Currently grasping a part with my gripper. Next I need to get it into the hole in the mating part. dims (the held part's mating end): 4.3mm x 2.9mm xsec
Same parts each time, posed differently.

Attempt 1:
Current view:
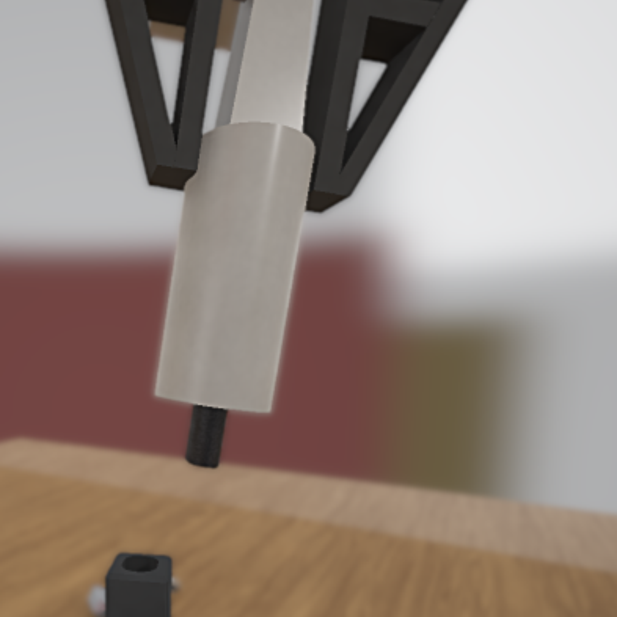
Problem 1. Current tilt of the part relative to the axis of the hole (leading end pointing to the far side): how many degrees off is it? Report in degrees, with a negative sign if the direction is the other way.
2
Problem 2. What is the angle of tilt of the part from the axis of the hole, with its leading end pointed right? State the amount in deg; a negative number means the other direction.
-8
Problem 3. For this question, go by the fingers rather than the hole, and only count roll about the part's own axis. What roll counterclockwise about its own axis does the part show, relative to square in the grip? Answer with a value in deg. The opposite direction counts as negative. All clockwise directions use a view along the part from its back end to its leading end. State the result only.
0
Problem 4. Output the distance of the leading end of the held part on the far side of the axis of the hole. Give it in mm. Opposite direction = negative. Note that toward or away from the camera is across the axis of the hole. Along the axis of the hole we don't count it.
-1.0

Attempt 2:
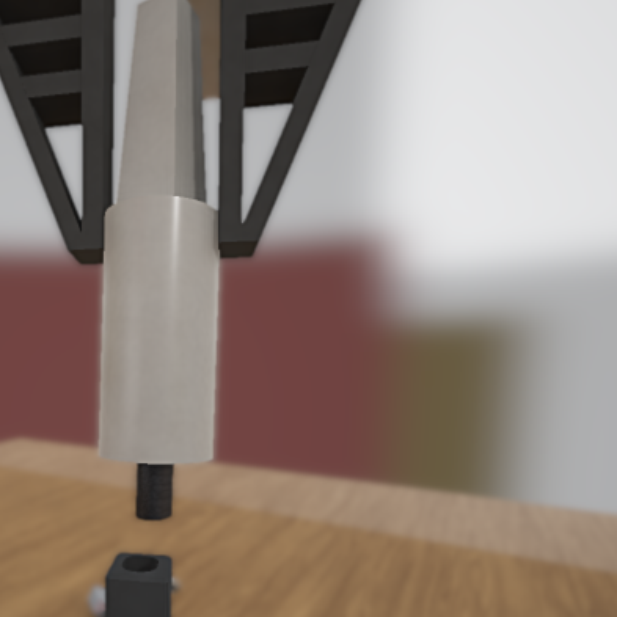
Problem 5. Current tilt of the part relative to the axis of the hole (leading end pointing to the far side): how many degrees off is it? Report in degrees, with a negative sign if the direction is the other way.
-1
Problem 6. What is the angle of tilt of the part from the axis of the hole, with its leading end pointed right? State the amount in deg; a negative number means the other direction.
-1
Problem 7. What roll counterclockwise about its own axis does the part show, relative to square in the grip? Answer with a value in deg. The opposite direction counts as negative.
-24
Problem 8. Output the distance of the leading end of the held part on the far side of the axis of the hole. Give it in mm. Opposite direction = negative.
-1.0

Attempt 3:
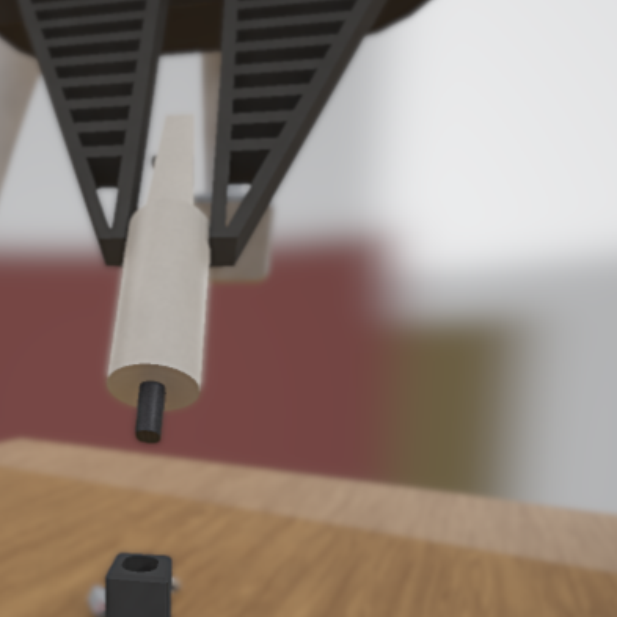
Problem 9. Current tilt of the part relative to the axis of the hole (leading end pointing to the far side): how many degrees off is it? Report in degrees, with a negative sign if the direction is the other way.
-26
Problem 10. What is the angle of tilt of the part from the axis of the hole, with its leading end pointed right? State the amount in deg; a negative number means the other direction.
-5
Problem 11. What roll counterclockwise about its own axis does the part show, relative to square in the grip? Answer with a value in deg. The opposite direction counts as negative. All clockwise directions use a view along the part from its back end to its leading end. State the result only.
0
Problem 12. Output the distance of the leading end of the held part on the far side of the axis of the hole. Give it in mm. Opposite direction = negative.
5.5

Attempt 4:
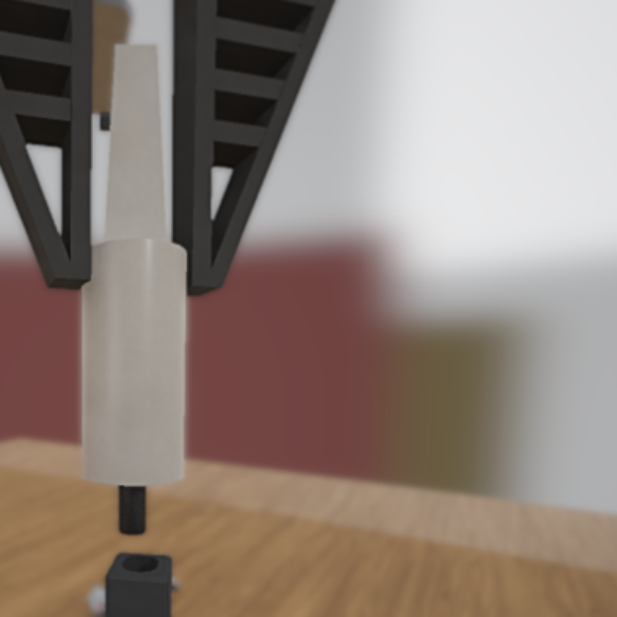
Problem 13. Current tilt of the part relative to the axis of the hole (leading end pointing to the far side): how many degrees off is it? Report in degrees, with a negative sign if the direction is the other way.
0
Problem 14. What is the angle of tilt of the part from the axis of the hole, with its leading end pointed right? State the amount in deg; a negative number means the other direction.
0
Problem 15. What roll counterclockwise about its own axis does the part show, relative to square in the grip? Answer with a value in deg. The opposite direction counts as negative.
-15
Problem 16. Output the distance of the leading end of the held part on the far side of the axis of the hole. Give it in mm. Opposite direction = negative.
3.0

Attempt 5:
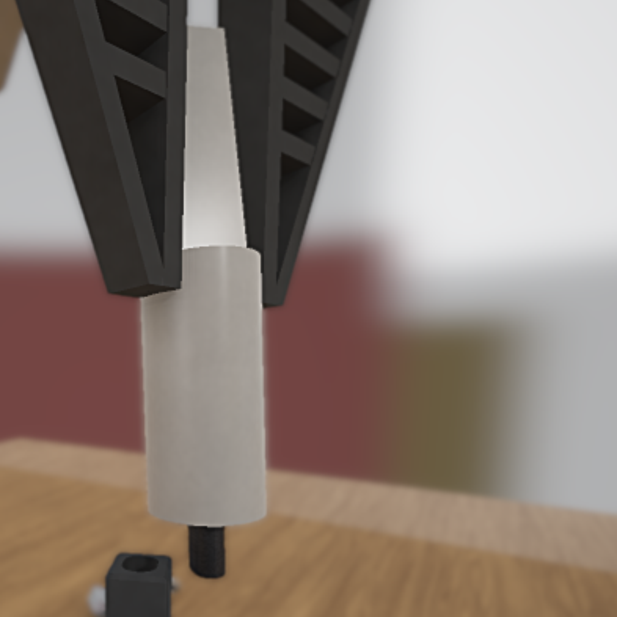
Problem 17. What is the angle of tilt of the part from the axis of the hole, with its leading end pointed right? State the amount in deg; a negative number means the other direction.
2
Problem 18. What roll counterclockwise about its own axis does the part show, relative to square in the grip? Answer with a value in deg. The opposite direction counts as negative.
-26
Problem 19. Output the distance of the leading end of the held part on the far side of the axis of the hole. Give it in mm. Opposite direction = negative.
-1.9

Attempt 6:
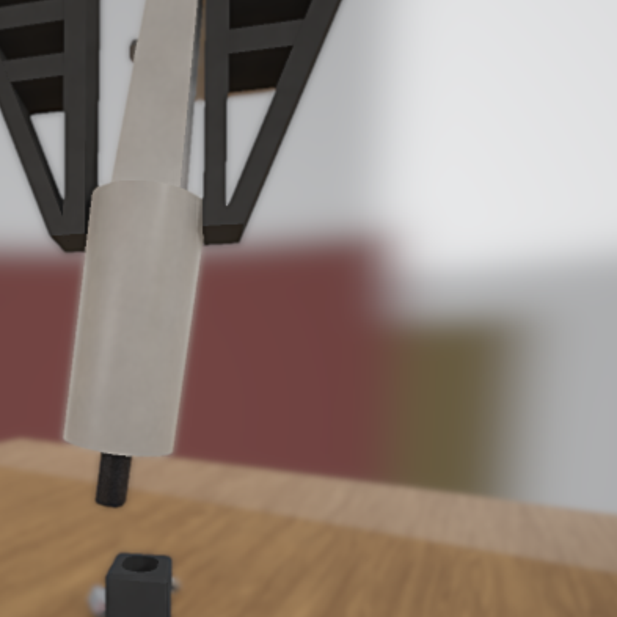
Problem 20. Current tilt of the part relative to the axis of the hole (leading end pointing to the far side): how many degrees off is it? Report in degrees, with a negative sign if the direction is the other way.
3
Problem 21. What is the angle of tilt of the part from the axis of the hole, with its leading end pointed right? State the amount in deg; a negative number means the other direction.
-7
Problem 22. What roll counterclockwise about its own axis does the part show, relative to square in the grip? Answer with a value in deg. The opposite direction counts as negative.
-2
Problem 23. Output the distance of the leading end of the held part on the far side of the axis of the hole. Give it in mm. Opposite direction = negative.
-0.4

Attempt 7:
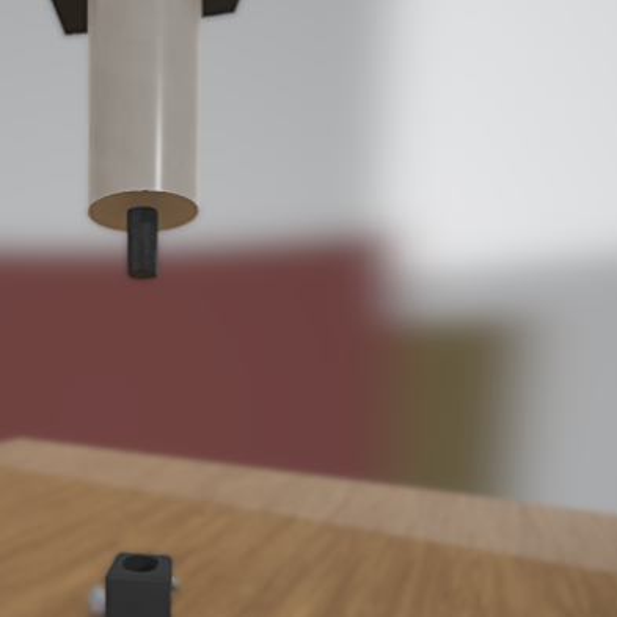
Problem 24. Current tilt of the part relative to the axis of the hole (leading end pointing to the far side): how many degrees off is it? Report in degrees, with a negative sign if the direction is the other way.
0
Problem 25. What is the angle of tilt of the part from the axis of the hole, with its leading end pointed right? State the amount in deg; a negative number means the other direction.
0
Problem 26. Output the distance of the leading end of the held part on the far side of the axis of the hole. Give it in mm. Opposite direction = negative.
0.0

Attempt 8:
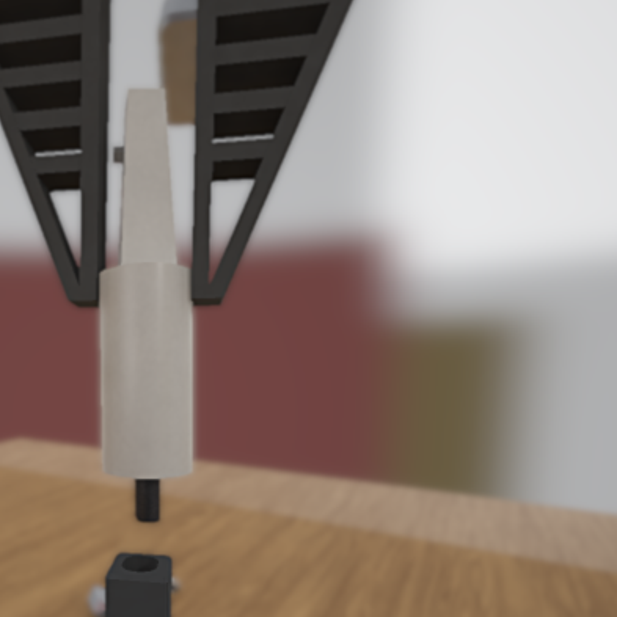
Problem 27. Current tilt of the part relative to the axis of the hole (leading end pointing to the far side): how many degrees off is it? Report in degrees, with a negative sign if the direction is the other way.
1
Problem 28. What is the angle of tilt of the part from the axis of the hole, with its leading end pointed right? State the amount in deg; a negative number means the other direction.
1
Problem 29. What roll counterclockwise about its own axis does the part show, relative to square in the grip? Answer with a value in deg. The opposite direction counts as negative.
13
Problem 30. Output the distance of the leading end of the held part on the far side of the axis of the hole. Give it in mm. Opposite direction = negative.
9.8
